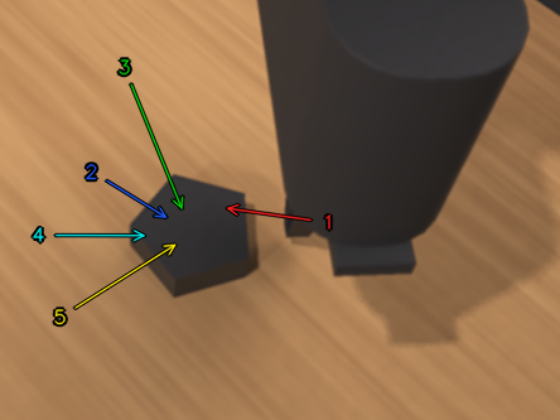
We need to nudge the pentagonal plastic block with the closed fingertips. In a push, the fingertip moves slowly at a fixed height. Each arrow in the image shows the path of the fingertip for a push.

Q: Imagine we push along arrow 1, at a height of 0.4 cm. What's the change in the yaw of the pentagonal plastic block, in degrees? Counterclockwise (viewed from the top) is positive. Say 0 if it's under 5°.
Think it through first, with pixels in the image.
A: The push goes from (310, 220) to (227, 208).
In the image, it goes mostly left.
The center of mass is at (193, 235).
The push's line passes above the center of mass.
Pushing left, above the center of mass, turns it counterclockwise.
Answer: 13
